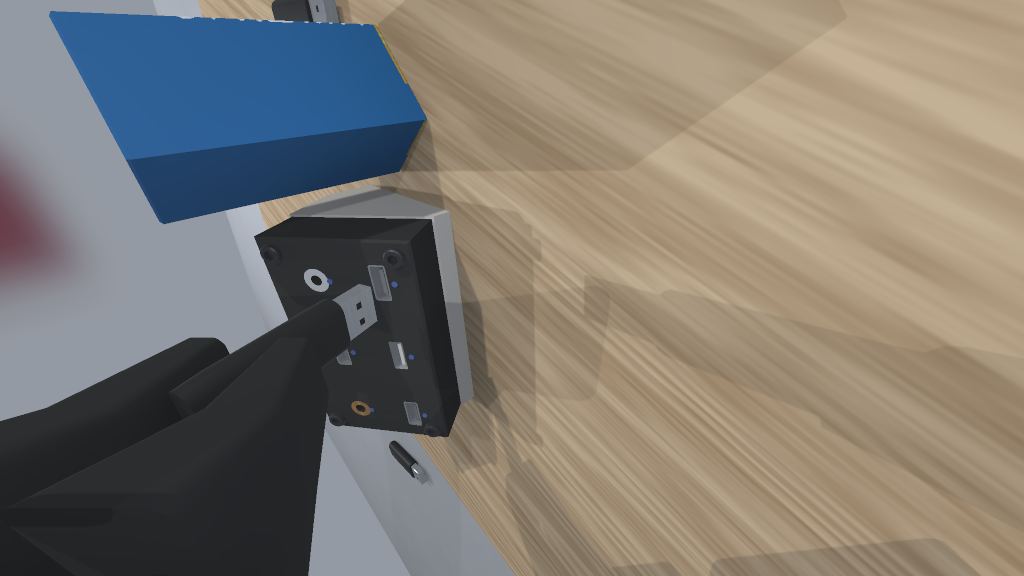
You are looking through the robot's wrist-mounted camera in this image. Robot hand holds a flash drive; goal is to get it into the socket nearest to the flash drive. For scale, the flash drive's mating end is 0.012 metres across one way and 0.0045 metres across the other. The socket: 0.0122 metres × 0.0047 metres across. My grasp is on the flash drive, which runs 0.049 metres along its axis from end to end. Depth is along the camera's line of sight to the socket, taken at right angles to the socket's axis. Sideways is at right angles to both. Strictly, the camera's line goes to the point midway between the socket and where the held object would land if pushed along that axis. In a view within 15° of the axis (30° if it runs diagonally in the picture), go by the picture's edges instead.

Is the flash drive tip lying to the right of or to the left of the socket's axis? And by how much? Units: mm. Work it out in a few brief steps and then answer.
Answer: Leading end at (368,302), socket at (380,283)
Gap along the axis ≈ 11.6 mm
Pushed straight in, it lands at (386,283)
Its miss has a component of 4.4 px right
Scale that way ≈ 3.18 px/mm
Offset = 4.4 / 3.18 = 1.4 mm
=> 1.4 mm right

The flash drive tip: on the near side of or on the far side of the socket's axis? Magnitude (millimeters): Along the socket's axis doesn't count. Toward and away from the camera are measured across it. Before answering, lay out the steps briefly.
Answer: Leading end at (368,302), socket at (380,283)
Gap along the axis ≈ 11.6 mm
Pushed straight in, it lands at (386,283)
Its miss has a component of 4.1 px to the near side
Scale that way ≈ 2.38 px/mm
Offset = 4.1 / 2.38 = 1.7 mm
=> 1.7 mm to the near side

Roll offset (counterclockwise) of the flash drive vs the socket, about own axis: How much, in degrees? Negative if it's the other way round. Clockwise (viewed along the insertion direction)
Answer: -3

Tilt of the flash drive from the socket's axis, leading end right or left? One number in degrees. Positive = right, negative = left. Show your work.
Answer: Leading end at (368,302)
20 mm back along its center line: (313,340)
If it were straight, that would be at (329,345)
The difference has a component of 15.8 px left
At about 4.11 px/mm, that's 15.8 / 4.11 = 3.8 mm
Its rear end leans asin(3.8 / 20) = 11° that way, so its leading end points right
=> 11

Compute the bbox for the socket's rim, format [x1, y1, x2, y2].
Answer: [369, 266, 390, 299]

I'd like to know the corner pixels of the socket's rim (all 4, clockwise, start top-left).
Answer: (369,266), (382,267), (390,299), (377,298)

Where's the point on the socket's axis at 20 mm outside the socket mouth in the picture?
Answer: (346,318)

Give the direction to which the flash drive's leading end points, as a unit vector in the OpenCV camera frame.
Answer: [0.39, -0.43, 0.81]

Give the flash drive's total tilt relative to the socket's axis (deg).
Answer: 14
